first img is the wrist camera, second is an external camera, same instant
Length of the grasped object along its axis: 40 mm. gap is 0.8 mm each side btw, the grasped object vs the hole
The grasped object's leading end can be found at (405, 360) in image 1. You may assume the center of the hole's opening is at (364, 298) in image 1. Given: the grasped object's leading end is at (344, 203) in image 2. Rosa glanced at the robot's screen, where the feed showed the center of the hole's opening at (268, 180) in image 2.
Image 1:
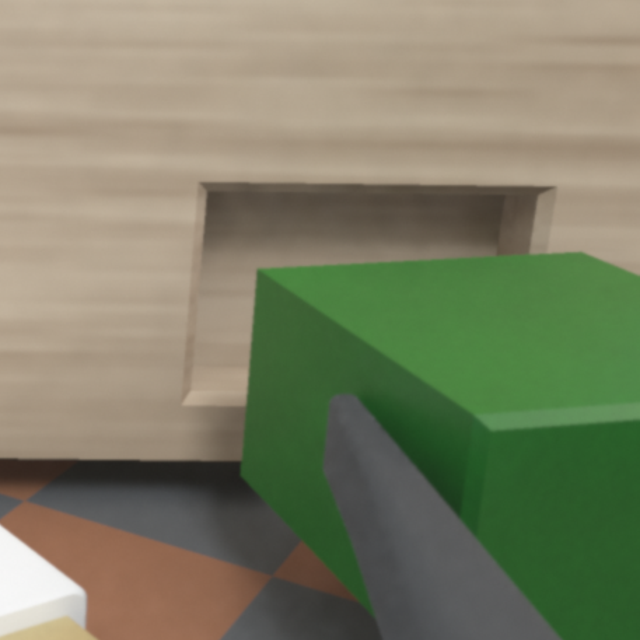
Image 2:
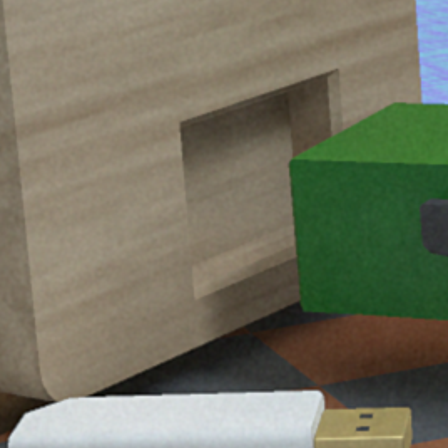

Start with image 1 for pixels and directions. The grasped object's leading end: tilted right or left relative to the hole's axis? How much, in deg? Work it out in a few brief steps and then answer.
Leading end at (405, 360)
30 mm back along its center line: (591, 483)
If it were straight, that would be at (532, 486)
The difference has a component of 61.5 px right
At about 11.84 px/mm, that's 61.5 / 11.84 = 5.2 mm
Its rear end leans asin(5.2 / 30) = 10° that way, so its leading end points left
Final answer: 10° left
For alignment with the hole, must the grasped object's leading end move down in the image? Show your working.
Leading end at (405, 360), hole at (364, 298)
Gap along the axis ≈ 14.1 mm
Pushed straight in, it lands at (362, 318)
Its miss has a component of 19.5 px down in the image
Scale that way ≈ 8.2 px/mm
Offset = 19.5 / 8.2 = 2.4 mm
Final answer: no
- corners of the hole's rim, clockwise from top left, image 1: (209, 193), (543, 197), (511, 398), (193, 394)
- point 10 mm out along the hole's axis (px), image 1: (394, 326)
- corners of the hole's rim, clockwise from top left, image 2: (185, 129), (334, 78), (345, 227), (199, 289)
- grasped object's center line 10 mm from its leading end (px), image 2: (405, 205)
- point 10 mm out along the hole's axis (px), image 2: (321, 185)
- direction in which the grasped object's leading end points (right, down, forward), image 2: [-0.87, -0.03, 0.49]
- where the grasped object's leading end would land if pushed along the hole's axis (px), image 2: (270, 195)
